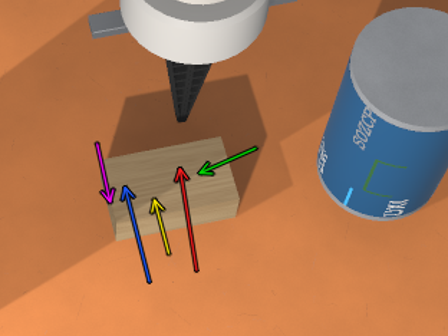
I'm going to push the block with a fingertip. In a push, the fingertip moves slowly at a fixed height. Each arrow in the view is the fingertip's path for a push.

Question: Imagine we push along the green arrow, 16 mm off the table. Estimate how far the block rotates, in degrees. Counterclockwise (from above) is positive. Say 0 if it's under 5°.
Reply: 0

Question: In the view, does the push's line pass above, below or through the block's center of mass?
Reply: Through it

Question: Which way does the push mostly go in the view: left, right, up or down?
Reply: left

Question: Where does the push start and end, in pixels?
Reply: From [255, 148] to [199, 173]
